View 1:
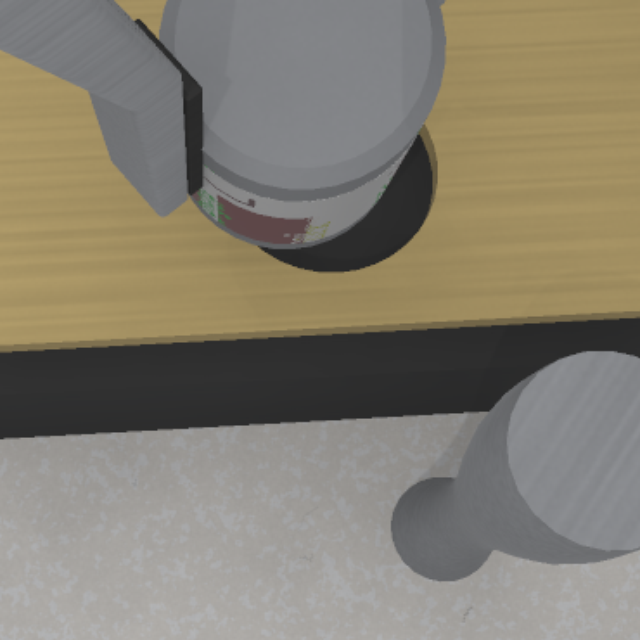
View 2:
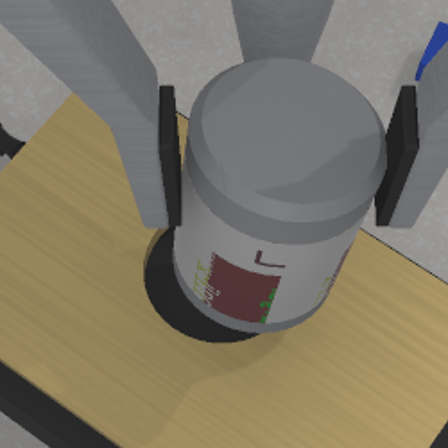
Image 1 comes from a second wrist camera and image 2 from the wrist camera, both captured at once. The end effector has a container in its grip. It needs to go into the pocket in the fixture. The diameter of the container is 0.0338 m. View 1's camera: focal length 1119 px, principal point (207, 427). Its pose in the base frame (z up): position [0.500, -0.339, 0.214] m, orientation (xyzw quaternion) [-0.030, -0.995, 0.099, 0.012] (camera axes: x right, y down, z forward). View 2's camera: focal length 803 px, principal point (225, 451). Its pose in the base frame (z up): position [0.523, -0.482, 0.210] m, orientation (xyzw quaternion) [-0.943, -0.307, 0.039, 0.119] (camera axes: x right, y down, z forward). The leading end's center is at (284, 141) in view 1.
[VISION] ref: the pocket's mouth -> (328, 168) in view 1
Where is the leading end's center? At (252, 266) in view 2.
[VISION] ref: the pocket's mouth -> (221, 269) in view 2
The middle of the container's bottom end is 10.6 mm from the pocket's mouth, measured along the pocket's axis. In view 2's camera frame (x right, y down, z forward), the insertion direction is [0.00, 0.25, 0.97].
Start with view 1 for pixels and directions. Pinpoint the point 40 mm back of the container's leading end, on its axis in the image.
(303, 41)

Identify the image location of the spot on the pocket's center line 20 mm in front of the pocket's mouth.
(345, 109)

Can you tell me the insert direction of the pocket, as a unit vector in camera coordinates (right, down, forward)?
[-0.02, 0.20, 0.98]

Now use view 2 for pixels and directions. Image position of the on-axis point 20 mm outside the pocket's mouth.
(221, 222)

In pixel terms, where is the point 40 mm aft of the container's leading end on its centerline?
(292, 129)

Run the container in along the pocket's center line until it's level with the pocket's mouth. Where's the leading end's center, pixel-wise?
(251, 288)

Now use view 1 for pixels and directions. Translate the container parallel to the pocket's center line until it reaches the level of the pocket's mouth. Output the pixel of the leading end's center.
(278, 170)

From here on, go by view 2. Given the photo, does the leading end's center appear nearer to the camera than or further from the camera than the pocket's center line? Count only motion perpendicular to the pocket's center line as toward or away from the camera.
Nearer

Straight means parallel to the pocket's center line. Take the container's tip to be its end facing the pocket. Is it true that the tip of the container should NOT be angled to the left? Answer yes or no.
yes

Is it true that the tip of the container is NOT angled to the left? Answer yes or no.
no

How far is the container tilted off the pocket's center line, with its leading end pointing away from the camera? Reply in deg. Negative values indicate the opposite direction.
-6

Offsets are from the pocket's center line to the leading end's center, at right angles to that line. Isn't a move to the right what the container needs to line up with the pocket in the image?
No

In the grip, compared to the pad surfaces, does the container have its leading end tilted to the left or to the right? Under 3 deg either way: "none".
Left
